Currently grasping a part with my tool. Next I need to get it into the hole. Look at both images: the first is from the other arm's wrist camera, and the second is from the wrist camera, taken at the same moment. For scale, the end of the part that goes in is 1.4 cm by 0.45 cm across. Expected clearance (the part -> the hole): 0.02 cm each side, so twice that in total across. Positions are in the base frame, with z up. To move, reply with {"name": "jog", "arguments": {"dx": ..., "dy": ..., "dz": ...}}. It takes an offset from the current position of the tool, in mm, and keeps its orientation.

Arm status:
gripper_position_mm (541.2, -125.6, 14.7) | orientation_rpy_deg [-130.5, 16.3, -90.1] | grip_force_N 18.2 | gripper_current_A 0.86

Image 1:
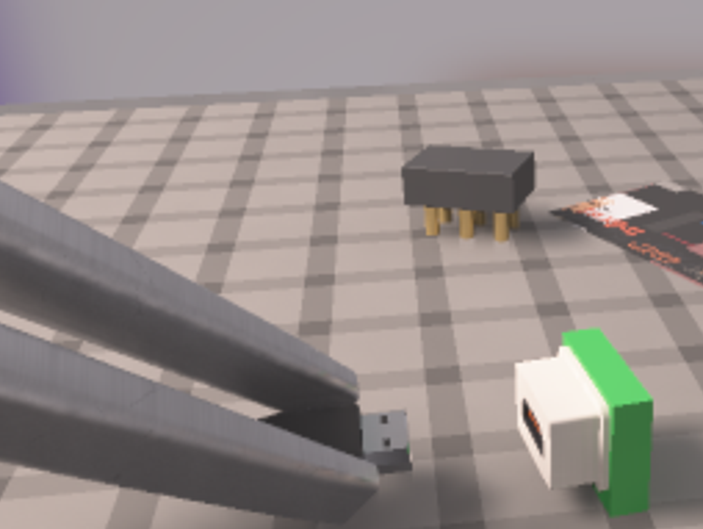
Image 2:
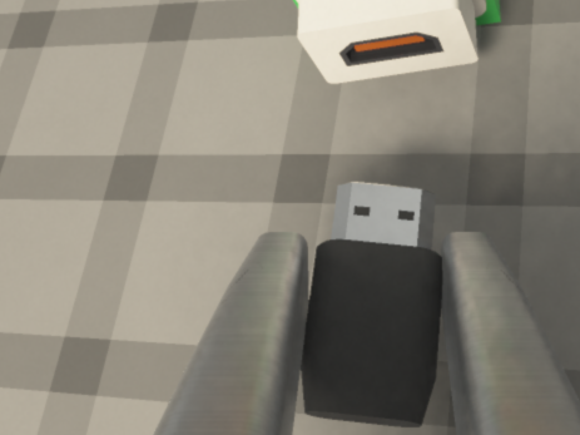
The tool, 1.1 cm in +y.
{"name": "jog", "arguments": {"dx": 0.0, "dy": 11.0, "dz": 0.0}}
